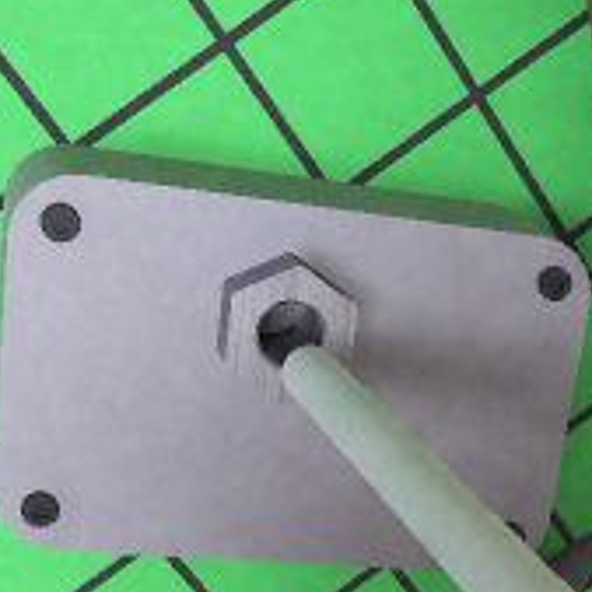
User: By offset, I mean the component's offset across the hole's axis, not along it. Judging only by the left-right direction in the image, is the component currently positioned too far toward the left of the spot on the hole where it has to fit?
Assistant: No
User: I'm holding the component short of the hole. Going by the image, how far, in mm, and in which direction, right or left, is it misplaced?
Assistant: 1 mm, right
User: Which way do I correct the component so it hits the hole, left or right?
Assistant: left
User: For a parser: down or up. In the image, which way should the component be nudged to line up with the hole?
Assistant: up
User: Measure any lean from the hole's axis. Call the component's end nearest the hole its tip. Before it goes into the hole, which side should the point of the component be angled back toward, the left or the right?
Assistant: It should be angled back toward the right.
